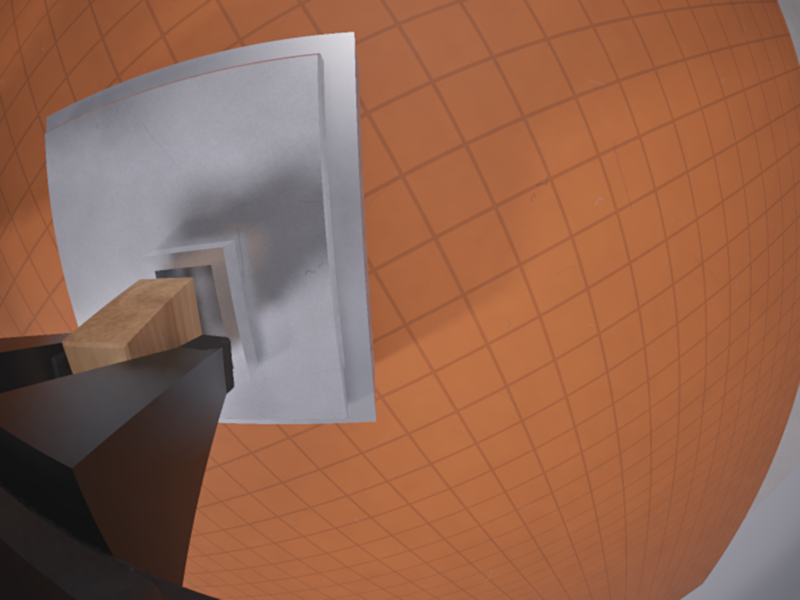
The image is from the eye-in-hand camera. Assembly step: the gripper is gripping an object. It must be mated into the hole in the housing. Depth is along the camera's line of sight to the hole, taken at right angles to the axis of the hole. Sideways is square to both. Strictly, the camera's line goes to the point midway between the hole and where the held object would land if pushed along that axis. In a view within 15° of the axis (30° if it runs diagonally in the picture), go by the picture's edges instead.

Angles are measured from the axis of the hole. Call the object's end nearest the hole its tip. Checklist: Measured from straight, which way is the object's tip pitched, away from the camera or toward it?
The tip is pitched 4.0° away from the camera.
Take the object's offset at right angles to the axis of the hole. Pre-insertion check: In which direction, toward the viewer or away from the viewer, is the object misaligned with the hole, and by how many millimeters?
Away from the viewer, 3.6 mm
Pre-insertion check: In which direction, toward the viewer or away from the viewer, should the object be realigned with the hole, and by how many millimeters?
Toward the viewer, 3.6 mm
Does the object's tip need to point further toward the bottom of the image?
Yes
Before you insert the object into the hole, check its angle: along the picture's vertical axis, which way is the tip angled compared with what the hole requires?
Up
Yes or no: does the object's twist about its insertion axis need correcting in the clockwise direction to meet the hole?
No
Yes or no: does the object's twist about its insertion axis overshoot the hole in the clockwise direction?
Yes
